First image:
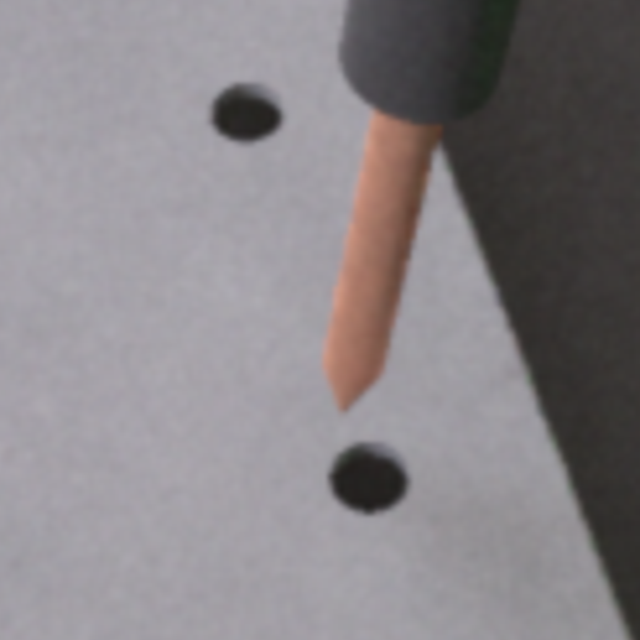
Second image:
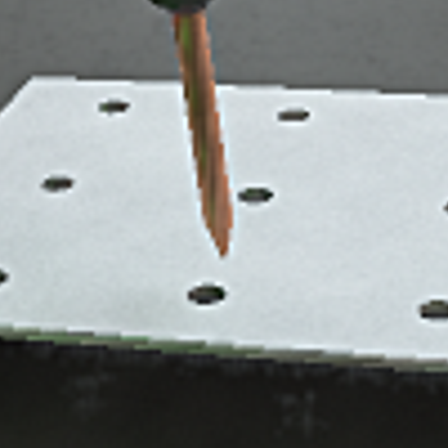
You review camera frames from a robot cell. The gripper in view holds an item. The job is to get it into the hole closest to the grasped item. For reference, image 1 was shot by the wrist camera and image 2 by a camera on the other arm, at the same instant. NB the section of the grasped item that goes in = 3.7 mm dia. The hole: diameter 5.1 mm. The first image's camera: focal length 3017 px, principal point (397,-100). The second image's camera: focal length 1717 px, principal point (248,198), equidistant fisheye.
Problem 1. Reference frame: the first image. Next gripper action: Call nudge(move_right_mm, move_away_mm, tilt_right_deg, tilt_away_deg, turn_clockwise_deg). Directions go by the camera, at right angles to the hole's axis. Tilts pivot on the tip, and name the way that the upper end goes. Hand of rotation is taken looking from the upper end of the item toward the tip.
nudge(1.4, -2.0, -8, 1, 0)
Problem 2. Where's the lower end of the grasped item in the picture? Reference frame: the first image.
(343,409)
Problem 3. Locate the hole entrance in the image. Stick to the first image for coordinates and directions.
(369,477)
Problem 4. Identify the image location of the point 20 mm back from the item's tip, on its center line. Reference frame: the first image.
(382,231)
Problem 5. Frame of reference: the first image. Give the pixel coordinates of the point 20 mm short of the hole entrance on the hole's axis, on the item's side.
(363,302)
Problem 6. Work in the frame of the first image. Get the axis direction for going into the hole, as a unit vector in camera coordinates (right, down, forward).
[0.01, 0.64, 0.77]
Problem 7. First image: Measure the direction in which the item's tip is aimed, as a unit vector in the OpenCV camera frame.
[-0.12, 0.63, 0.77]
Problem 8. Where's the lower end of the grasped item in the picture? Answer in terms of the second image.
(224,257)
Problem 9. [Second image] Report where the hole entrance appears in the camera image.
(206,294)
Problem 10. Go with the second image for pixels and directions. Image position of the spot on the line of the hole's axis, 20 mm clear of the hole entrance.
(198,149)
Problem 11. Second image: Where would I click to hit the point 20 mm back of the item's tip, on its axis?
(203,118)
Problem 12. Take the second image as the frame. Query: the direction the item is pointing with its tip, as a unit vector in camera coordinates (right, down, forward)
[0.12, 0.84, 0.52]
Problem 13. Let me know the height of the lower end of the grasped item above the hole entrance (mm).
5
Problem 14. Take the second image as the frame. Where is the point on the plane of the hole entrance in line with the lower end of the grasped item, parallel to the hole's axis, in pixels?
(226,292)
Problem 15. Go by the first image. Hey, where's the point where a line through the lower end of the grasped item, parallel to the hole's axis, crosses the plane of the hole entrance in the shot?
(345,450)
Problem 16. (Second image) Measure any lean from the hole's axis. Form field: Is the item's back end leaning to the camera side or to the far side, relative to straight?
The back end leans 6° to the camera side.
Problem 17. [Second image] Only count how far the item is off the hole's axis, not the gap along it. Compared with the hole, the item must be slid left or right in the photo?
Left
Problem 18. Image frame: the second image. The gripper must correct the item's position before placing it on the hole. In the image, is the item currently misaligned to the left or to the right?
To the right
